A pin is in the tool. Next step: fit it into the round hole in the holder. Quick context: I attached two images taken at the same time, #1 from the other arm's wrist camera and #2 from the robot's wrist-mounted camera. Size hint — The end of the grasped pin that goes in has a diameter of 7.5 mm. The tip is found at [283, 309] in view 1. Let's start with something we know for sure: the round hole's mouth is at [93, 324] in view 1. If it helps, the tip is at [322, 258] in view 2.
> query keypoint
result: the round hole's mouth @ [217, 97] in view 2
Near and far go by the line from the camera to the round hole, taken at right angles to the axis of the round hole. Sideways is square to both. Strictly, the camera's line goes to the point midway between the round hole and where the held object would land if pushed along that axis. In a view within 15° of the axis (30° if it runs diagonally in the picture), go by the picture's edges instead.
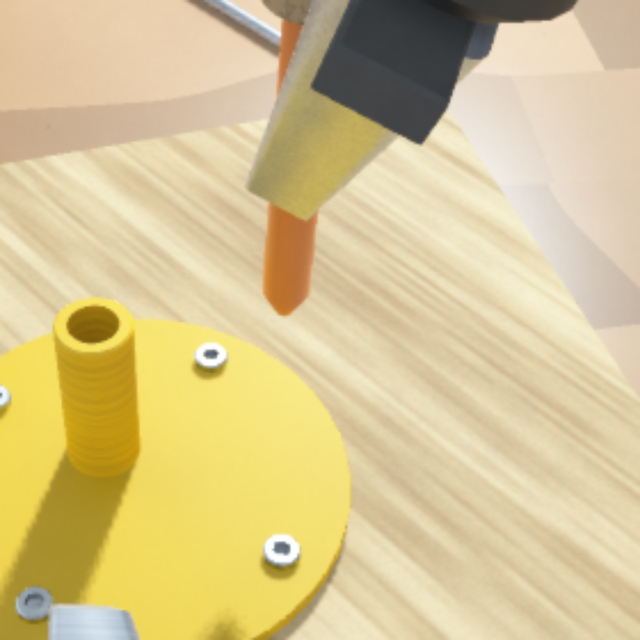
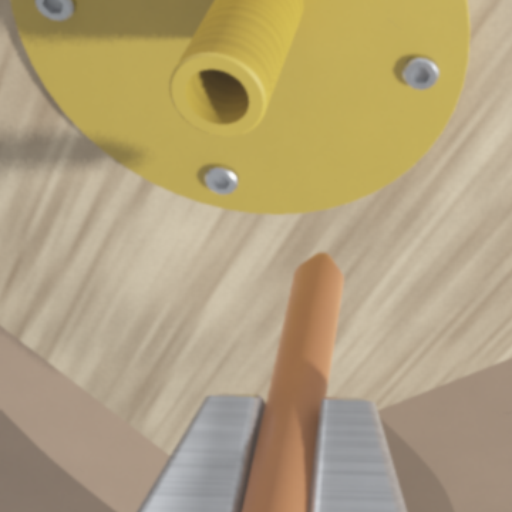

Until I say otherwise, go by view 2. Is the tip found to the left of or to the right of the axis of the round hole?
right
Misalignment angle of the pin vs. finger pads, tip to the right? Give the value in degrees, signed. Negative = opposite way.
-1
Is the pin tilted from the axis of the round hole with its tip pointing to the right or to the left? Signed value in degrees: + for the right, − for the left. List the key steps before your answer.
Tip at [322, 258]
30 mm back along its center line: [293, 414]
If it were straight, that would be at [288, 412]
The difference has a component of 5.7 px to the right
At about 7.89 px/mm, that's 5.7 / 7.89 = 0.7 mm
Its tail end leans asin(0.7 / 30) = 1° that way, so its tip points to the left
Answer: -1
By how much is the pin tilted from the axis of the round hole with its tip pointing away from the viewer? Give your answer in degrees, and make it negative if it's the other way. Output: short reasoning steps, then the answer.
Tip at [322, 258]
30 mm back along its center line: [293, 414]
If it were straight, that would be at [288, 412]
The difference has a component of 1.0 px away from the viewer
At about 5.1 px/mm, that's 1.0 / 5.1 = 0.2 mm
Its tail end leans asin(0.2 / 30) = 0° that way
Answer: 0
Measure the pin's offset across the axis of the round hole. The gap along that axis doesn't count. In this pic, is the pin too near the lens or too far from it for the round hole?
Too far
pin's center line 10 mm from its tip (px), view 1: [288, 263]
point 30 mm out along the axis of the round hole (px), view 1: [80, 177]
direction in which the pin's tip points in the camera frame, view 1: [0.02, 0.70, 0.72]
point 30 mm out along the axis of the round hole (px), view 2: [150, 238]
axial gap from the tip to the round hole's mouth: 0.2 mm
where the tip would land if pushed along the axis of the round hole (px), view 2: [322, 258]
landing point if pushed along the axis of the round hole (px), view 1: [283, 310]
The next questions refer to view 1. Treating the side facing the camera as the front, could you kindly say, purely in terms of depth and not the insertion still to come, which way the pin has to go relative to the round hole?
Toward the front
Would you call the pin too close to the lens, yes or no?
No
